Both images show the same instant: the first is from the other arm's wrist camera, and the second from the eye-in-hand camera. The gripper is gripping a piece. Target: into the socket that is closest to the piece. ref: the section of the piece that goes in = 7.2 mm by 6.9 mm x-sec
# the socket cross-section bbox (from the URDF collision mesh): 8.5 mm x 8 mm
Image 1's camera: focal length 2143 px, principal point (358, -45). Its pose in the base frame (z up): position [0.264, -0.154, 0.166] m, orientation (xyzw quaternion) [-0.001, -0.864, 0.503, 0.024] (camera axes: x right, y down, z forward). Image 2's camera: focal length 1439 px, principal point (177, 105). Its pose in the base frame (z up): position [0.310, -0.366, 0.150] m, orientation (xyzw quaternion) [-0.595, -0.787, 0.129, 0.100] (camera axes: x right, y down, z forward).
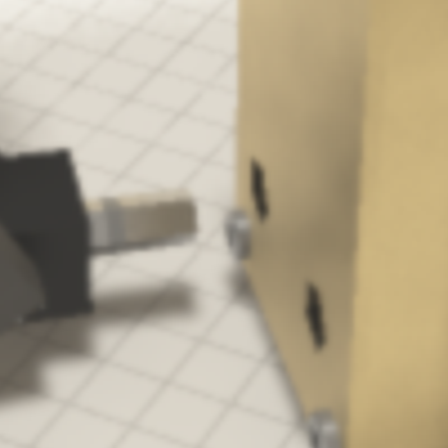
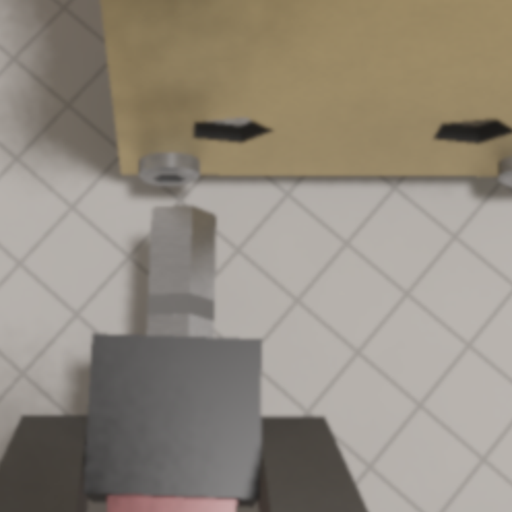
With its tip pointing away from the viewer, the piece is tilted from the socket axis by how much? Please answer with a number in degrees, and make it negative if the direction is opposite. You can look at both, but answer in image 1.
-1.1
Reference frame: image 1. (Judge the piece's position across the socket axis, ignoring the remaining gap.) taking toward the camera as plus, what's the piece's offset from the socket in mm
-7.7 mm
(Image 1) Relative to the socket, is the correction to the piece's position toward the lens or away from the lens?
Toward the lens
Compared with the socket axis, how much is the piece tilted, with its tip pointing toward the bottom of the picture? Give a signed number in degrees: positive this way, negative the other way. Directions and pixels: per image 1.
+1.1
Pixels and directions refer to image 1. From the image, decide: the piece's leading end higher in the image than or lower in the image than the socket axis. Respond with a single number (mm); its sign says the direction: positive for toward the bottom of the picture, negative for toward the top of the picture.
+1.9
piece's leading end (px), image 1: (193, 215)
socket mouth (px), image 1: (259, 190)
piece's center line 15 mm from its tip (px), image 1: (75, 230)
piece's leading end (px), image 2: (180, 213)
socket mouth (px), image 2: (229, 130)
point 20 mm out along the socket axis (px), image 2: (231, 322)
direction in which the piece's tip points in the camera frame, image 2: [0.03, -0.95, 0.32]
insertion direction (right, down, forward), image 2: [0.00, -0.95, 0.32]
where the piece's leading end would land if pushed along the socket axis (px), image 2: (181, 147)
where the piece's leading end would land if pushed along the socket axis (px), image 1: (248, 207)
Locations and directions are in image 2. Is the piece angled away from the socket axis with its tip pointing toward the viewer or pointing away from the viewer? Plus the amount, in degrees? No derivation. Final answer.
0.2° away
